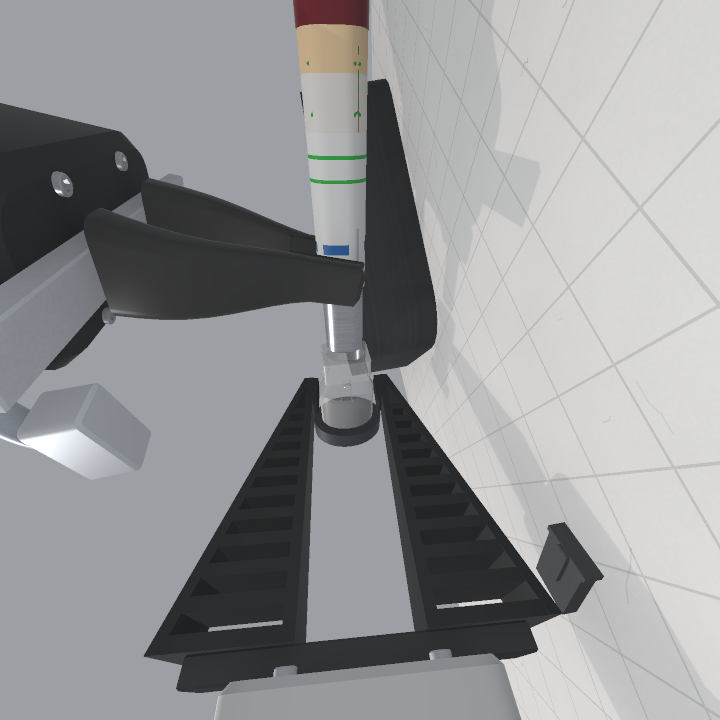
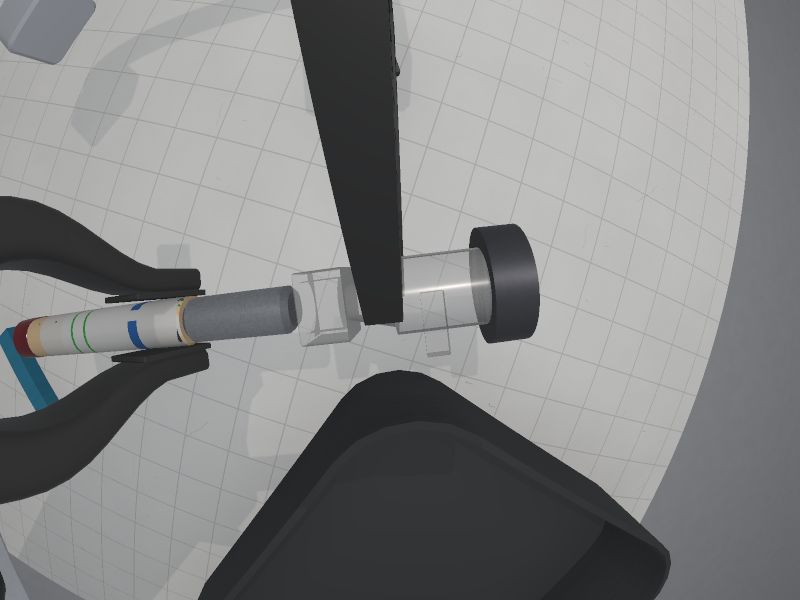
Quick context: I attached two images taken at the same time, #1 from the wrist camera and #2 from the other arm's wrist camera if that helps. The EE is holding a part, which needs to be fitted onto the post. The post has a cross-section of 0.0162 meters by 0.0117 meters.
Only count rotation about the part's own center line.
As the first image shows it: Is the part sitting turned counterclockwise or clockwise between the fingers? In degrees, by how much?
4.7° counterclockwise

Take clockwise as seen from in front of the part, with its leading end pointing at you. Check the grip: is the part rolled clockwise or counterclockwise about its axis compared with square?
Counterclockwise

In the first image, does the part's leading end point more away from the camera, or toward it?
Toward
